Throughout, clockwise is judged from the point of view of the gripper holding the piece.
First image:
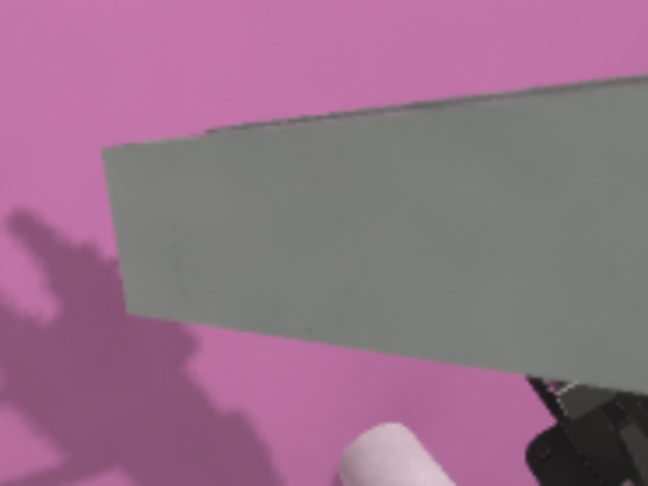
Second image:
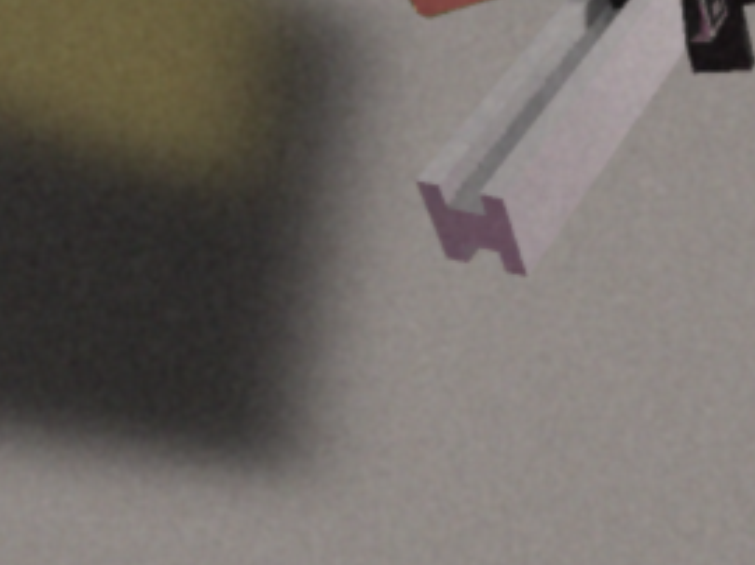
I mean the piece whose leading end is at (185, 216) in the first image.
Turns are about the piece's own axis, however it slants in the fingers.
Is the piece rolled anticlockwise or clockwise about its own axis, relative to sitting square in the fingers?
anticlockwise
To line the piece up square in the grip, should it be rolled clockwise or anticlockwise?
clockwise
